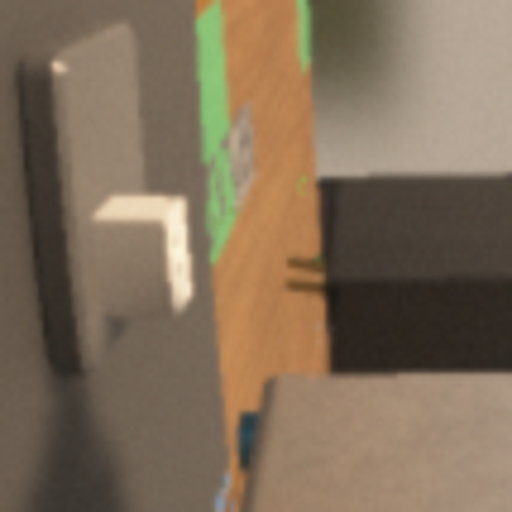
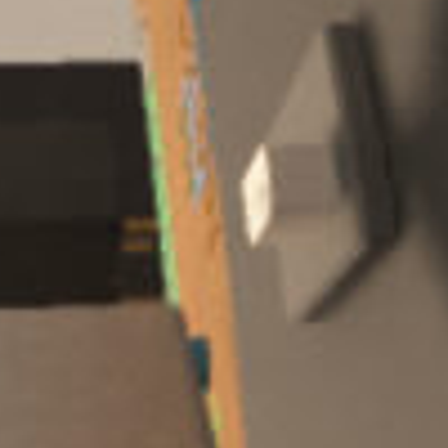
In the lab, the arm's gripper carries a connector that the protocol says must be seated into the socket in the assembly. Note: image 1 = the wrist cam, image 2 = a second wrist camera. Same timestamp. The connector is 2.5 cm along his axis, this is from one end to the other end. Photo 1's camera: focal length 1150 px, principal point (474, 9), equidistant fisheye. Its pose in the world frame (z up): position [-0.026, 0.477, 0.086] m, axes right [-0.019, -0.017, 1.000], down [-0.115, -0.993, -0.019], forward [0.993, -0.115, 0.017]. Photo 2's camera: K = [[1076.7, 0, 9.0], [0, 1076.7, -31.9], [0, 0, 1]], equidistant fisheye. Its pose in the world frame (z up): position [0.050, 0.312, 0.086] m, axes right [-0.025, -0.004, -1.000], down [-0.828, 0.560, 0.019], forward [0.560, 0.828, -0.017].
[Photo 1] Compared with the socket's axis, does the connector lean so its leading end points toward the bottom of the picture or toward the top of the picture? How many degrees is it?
Unclear from this view: probably between 17° up and 10° down. A closer look or another angle would help.
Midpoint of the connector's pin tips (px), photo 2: (154, 234)
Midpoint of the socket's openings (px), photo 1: (178, 257)
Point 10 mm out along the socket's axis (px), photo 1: (263, 258)
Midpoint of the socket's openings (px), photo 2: (257, 196)
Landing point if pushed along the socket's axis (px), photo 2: (261, 228)
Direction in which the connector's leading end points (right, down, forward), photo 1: [-0.99, -0.14, -0.03]
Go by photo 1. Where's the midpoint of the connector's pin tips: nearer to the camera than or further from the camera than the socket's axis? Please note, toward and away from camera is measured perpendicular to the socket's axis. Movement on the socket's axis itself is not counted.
Nearer
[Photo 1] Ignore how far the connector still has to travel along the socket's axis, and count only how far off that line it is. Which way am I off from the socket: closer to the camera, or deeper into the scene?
Closer to the camera.
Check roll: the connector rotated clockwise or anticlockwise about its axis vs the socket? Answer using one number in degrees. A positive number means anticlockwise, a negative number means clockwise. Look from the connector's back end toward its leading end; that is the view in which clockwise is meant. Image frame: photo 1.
25
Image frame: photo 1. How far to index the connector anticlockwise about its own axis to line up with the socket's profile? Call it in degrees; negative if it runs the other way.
-25
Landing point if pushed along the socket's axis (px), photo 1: (170, 271)
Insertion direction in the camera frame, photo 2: [1.00, -0.02, 0.02]
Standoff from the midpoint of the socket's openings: 13 mm
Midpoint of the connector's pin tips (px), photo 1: (286, 272)
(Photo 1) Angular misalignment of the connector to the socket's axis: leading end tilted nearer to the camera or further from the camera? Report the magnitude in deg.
Unclear from this view: somewhere between 7° nearer and 21° further. I'd look again from closer, or from another side.
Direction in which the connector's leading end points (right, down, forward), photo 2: [0.99, 0.06, 0.15]
